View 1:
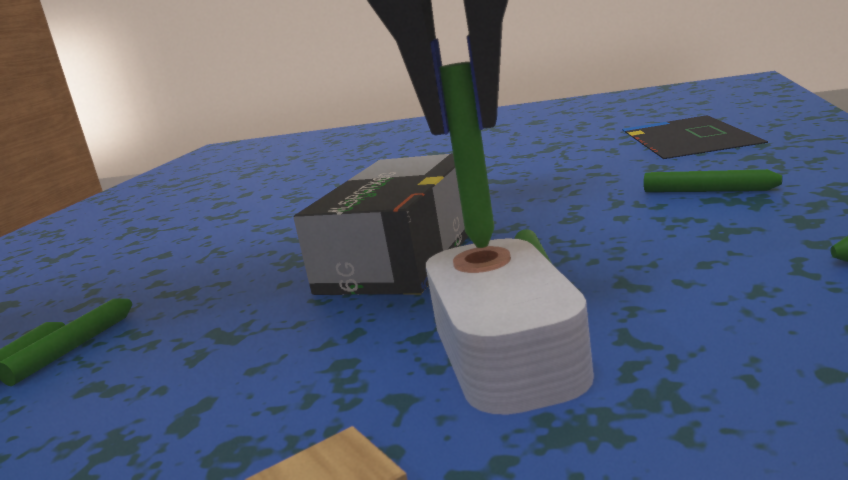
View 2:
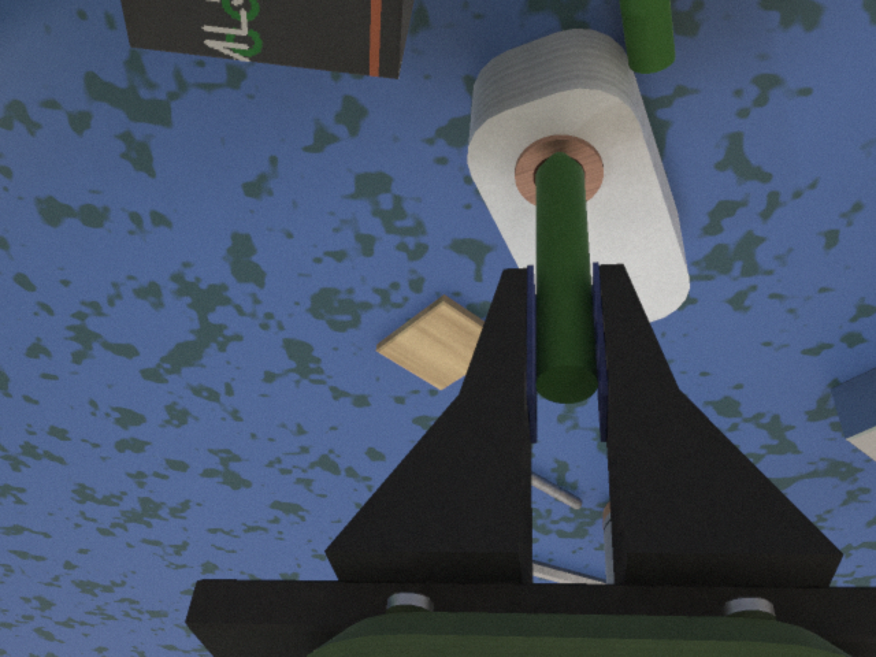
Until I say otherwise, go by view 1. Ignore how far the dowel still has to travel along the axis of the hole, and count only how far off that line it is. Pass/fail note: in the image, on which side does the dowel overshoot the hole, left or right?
Right
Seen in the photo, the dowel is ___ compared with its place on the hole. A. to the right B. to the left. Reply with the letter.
A
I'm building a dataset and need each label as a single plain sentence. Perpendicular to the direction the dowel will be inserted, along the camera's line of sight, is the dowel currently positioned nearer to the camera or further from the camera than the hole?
It is positioned further from the camera.
